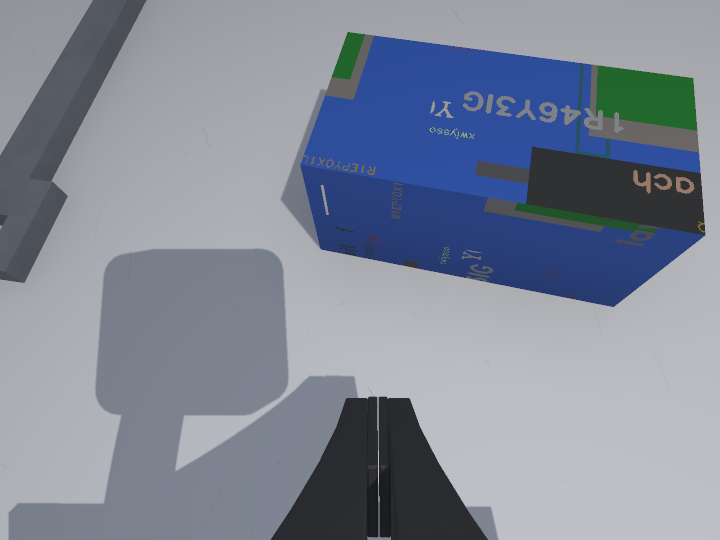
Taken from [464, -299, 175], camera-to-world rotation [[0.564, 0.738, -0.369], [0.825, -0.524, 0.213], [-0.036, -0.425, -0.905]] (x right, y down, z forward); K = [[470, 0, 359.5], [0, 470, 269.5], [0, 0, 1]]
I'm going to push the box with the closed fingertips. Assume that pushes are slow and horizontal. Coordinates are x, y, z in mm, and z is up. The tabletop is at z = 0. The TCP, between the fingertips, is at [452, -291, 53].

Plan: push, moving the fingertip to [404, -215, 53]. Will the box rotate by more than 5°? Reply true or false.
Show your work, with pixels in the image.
The push goes from [378, 426] to [483, 157].
In the image, it goes mostly up.
The center of mass is at [484, 173]. Projected to the push's height, it's at [499, 129].
The push's line passes through the center of mass.
Pushing up, through the center of mass, slides it with almost no turn.
Answer: false

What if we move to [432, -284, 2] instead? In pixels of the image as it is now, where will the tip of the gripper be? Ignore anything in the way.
[360, 385]
